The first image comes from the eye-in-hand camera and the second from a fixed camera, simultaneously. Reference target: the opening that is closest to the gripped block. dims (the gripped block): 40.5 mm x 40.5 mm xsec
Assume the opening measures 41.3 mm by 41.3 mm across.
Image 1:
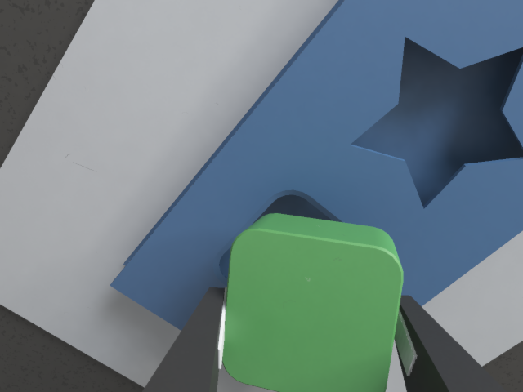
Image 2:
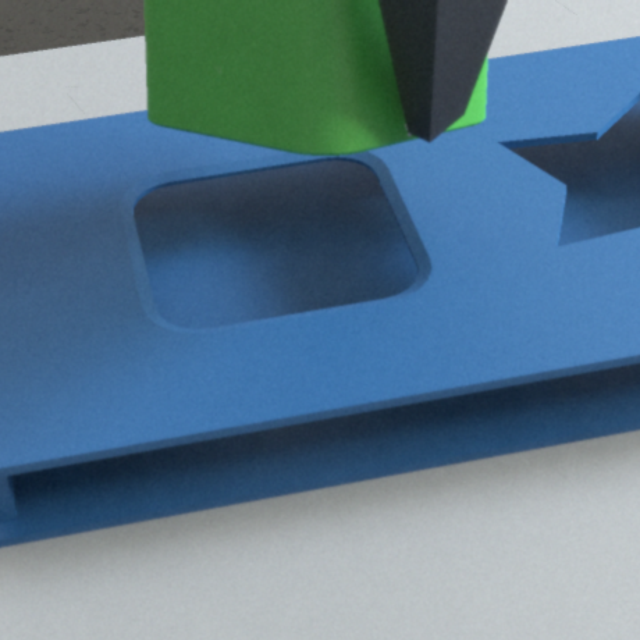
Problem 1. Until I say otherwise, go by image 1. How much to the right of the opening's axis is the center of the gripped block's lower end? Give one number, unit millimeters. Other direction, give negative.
+6.2

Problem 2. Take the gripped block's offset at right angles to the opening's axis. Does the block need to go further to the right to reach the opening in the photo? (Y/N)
N

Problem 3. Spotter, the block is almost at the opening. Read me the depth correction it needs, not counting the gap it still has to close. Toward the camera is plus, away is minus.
-5.6 mm

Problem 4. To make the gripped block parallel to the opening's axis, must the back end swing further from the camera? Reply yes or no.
Yes
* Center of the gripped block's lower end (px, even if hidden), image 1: (315, 287)
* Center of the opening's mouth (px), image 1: (294, 265)
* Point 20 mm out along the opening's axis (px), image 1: (295, 304)
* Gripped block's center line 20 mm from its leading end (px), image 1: (307, 316)
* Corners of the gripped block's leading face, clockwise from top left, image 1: (256, 211), (397, 231), (376, 365), (244, 337)
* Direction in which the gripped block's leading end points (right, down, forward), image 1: [0.23, -0.13, 0.96]
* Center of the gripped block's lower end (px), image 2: (317, 120)
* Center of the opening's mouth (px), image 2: (271, 233)
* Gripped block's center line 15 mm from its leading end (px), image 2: (317, 20)
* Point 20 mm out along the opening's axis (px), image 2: (262, 125)
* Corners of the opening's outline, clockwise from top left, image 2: (126, 184), (366, 147), (429, 287), (161, 332)
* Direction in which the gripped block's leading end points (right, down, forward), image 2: [-0.01, 0.93, 0.36]
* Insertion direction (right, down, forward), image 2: [0.04, 0.75, 0.66]
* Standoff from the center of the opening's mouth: 19.7 mm
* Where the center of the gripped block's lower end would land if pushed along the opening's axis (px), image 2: (322, 226)
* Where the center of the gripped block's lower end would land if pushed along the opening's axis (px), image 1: (312, 250)
